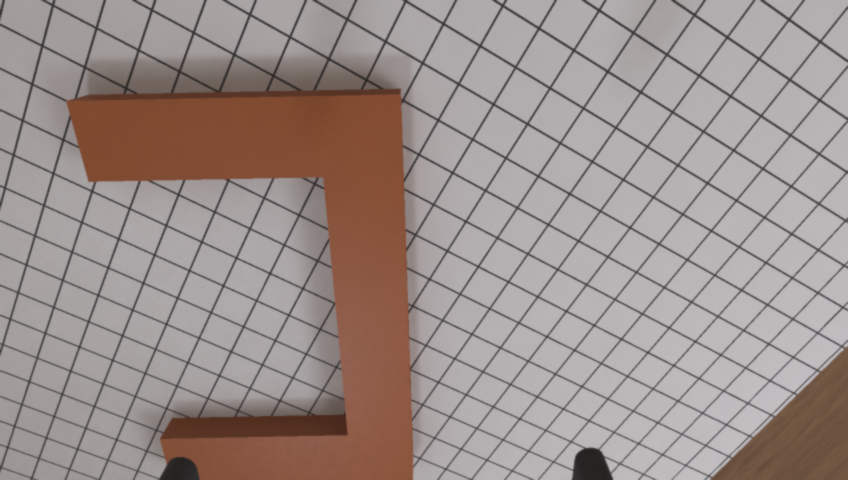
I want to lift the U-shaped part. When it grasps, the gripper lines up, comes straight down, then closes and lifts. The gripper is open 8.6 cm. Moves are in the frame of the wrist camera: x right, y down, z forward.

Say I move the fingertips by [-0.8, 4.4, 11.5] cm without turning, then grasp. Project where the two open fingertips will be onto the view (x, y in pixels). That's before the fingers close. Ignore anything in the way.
[289, 465] and [484, 460]

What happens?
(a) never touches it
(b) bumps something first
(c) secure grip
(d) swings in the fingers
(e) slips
b

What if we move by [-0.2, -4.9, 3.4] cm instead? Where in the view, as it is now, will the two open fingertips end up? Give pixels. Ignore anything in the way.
[242, 262] and [535, 255]

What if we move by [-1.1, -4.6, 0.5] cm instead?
[161, 276] and [520, 268]

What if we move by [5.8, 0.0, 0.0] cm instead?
[450, 478] and [823, 470]
